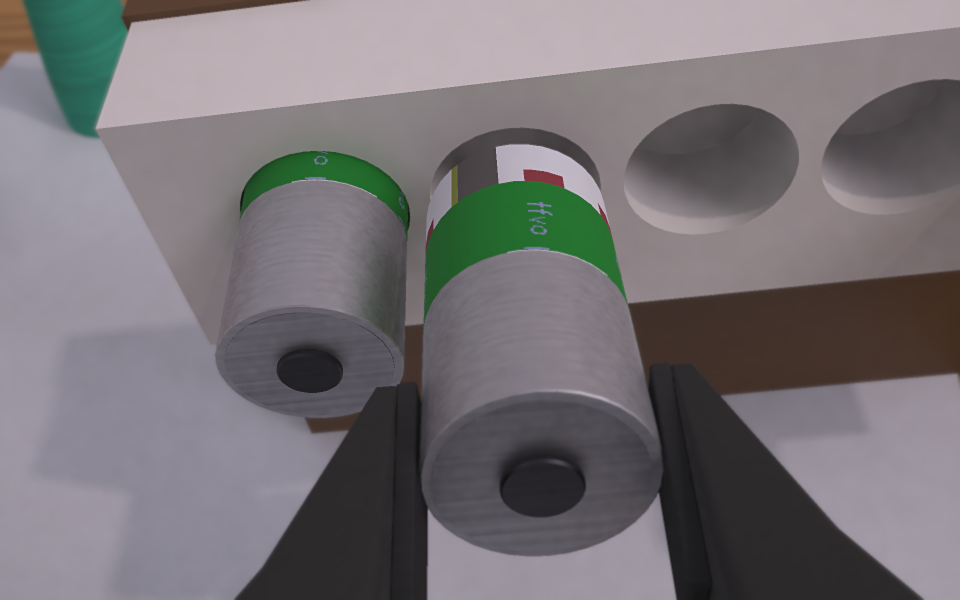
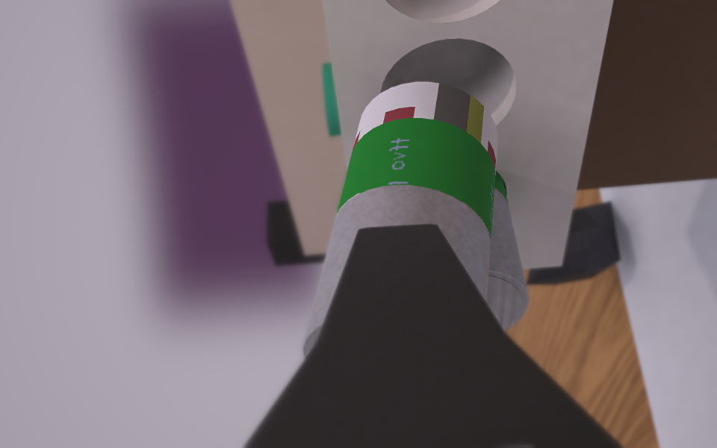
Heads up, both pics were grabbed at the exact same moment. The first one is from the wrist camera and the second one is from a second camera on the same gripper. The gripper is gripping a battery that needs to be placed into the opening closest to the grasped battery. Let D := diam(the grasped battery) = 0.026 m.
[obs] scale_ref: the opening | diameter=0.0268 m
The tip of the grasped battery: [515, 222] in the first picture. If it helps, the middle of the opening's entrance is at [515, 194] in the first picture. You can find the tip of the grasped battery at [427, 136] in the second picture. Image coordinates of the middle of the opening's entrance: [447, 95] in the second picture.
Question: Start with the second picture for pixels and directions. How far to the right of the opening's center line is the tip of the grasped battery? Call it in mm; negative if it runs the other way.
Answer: -5

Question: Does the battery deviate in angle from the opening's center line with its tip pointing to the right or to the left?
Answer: Right

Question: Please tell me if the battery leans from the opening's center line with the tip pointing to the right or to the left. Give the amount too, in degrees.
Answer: Right, 11 degrees

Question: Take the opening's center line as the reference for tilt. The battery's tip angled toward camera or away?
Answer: away

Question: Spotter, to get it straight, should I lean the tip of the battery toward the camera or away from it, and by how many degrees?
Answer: Toward the camera, 3°

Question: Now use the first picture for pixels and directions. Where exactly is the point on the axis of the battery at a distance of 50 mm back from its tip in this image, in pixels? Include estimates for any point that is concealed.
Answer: [542, 481]

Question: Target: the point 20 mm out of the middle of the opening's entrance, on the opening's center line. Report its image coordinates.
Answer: [522, 290]

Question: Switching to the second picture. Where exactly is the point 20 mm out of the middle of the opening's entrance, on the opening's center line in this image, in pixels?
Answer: [460, 167]

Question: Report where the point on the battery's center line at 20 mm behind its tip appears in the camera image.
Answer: [414, 214]

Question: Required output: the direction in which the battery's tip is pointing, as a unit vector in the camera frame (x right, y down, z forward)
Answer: [0.17, -0.74, 0.65]

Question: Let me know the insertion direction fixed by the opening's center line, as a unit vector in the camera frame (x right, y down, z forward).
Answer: [-0.03, -0.76, 0.65]

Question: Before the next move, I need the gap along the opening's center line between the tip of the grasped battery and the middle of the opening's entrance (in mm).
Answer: 11 mm

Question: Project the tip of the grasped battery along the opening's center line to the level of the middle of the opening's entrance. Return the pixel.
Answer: [422, 98]

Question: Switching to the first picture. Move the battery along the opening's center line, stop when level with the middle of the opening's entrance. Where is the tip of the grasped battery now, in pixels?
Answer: [512, 170]

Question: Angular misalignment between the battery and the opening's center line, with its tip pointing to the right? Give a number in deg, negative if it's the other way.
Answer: -1

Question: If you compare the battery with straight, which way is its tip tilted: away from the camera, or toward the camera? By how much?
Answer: Away from the camera, 11 degrees

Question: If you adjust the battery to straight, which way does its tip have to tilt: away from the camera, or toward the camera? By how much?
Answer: Toward the camera, 11 degrees
